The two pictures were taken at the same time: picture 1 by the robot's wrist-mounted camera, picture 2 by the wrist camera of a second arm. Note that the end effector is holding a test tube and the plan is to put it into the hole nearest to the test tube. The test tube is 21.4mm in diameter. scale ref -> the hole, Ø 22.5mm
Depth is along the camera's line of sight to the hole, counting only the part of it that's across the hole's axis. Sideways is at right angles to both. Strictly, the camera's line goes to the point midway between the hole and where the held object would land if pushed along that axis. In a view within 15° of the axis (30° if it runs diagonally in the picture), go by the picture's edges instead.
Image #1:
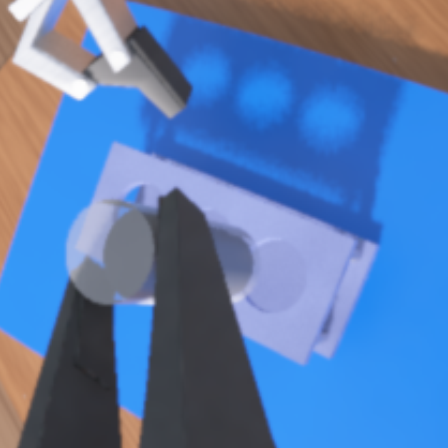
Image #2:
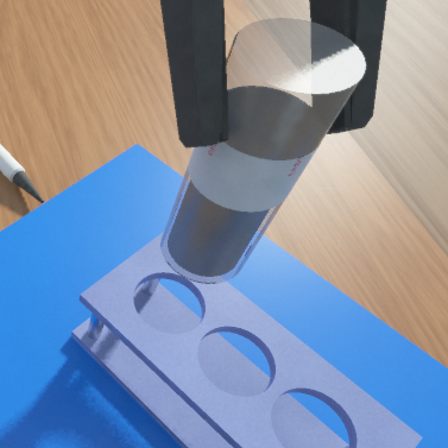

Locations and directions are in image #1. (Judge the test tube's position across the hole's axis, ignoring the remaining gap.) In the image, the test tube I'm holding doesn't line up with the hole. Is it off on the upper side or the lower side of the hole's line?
upper

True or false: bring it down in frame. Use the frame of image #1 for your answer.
True

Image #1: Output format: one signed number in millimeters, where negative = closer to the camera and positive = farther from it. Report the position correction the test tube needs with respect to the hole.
-1.4
